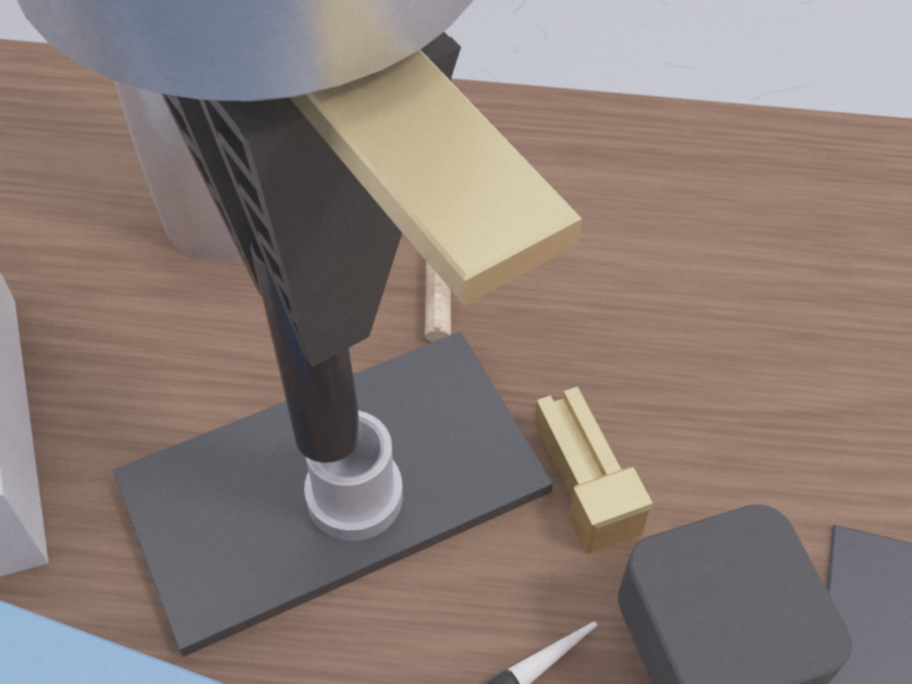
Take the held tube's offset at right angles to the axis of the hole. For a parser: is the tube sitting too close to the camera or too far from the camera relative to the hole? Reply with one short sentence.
It is too close to the camera.

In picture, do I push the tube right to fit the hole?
Yes

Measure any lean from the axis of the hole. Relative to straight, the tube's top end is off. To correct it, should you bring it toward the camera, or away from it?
toward

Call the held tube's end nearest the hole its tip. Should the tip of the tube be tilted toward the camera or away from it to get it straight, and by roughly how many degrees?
Away from the camera, 3°

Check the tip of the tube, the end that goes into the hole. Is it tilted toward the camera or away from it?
Toward the camera
